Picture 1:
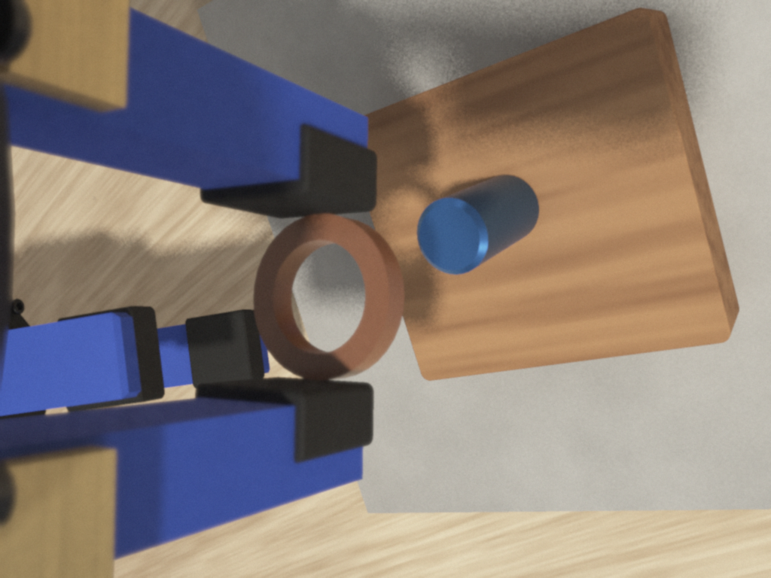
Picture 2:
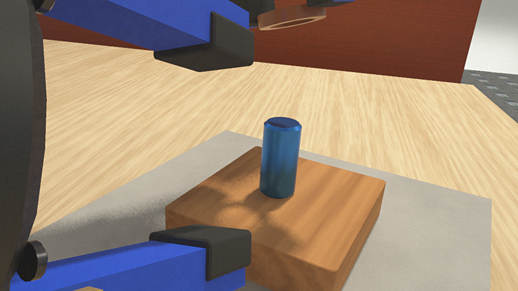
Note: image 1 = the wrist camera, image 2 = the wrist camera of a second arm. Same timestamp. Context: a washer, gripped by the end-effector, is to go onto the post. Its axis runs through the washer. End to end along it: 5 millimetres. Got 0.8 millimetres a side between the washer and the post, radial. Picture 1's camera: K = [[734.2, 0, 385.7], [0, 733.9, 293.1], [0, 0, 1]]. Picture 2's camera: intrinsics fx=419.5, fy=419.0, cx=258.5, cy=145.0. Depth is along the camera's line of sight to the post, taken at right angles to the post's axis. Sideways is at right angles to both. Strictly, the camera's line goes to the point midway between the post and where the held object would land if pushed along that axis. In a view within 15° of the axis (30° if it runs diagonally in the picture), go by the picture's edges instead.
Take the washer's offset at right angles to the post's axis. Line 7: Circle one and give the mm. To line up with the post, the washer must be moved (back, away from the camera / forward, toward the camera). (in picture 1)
Forward, toward the camera, 1.1 mm

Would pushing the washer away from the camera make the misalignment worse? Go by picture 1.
Yes

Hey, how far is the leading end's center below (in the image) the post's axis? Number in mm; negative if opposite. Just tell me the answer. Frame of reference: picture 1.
0.2

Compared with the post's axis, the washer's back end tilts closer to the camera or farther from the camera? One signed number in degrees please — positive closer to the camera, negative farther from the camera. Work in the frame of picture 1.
8

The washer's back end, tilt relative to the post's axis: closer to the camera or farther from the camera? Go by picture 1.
Closer
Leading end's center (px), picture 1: (335, 297)
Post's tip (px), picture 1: (448, 238)
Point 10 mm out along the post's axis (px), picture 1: (428, 248)
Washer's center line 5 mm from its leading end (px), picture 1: (318, 296)
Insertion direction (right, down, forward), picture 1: [0.50, -0.28, 0.82]
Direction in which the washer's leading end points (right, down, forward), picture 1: [0.51, 0.04, 0.86]
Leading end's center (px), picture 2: (292, 23)
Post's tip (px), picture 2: (283, 122)
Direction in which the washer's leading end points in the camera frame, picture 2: [0.18, 0.97, 0.18]
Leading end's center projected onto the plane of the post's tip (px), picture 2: (283, 122)
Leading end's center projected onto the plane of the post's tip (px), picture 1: (445, 241)
